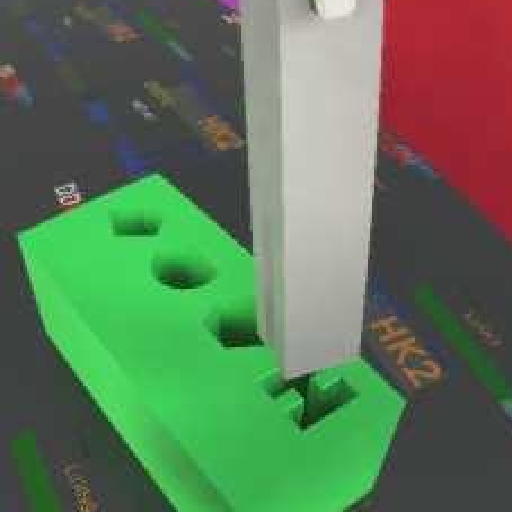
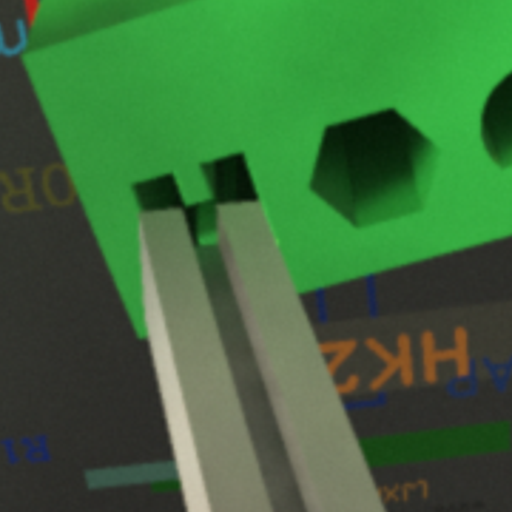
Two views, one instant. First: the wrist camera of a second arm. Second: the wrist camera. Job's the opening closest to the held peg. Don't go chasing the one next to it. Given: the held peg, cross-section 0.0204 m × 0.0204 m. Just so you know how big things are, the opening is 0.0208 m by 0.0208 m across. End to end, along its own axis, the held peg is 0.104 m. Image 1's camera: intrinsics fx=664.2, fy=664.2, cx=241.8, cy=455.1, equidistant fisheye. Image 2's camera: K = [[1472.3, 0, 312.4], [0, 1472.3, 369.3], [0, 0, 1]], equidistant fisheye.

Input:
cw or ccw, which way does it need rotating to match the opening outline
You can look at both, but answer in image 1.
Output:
ccw
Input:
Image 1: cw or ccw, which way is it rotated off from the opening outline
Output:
cw
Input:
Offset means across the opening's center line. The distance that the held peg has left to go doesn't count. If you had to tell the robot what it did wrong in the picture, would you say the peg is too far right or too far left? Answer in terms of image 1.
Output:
I'd say it's too far left.
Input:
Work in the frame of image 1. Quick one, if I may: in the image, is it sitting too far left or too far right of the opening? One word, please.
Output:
left
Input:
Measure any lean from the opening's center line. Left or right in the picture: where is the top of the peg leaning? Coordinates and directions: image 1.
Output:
Left
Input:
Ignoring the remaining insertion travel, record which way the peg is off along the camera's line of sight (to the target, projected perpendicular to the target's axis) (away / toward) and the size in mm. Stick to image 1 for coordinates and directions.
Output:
Toward, 1.8 mm
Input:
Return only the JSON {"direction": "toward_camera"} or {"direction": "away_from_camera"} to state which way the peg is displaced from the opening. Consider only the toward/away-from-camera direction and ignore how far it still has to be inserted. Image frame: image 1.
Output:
{"direction": "toward_camera"}
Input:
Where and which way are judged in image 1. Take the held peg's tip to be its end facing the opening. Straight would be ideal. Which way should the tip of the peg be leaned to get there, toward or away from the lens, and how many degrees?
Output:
Away from the lens, 7°
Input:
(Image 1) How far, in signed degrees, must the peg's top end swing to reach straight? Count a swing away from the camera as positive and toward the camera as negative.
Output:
-7°
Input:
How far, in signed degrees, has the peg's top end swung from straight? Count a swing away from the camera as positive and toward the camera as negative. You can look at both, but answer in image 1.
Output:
+7°
